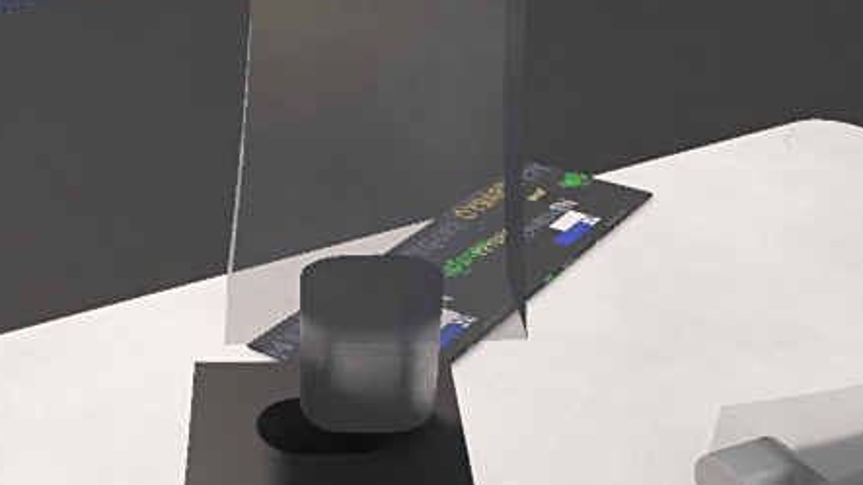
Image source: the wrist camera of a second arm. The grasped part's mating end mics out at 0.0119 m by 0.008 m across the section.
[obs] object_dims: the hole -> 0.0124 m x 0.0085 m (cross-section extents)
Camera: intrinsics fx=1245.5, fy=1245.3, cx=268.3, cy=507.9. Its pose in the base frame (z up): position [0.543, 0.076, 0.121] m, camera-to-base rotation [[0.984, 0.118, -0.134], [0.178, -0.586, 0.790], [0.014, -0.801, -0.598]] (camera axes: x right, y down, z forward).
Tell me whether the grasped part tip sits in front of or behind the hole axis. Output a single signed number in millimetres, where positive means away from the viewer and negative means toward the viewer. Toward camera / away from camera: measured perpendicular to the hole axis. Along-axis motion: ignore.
+1.3
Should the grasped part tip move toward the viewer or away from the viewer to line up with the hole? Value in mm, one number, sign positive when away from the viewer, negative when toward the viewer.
-1.3
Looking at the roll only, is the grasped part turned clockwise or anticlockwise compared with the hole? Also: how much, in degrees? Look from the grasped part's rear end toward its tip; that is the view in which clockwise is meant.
0 deg
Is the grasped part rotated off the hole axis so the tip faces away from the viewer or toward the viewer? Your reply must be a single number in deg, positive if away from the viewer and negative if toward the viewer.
-2
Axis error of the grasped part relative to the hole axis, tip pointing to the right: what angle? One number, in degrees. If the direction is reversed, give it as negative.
+1
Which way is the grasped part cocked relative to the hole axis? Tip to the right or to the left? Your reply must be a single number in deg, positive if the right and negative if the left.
+1
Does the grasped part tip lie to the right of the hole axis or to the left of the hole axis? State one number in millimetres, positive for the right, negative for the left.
+3.5
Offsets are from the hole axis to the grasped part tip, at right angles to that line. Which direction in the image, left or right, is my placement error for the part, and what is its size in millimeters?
Right, 3.5 mm
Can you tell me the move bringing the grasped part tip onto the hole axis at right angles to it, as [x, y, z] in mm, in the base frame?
[-3.4, -1.6, -0.1]
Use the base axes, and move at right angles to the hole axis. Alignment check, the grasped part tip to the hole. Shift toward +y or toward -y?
-y
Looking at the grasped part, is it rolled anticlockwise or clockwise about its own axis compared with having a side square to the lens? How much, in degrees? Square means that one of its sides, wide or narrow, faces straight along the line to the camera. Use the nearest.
5 deg anticlockwise
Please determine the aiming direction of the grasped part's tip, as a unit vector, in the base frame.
[0.03, 0.03, -1.00]
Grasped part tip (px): (367, 408)
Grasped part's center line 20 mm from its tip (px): (375, 194)
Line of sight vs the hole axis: 53 deg
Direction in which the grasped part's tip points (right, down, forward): [0.02, 0.79, 0.62]
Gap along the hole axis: 1.1 mm
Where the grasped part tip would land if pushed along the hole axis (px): (366, 418)
